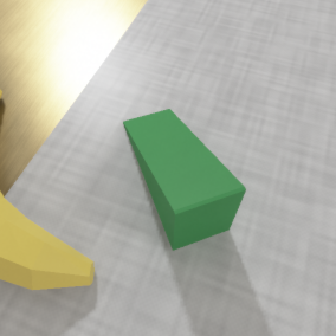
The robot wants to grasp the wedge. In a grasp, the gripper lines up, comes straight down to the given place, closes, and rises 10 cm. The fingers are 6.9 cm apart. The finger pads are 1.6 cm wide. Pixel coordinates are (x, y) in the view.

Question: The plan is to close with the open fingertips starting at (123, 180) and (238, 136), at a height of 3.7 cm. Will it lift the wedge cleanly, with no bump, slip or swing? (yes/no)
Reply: no
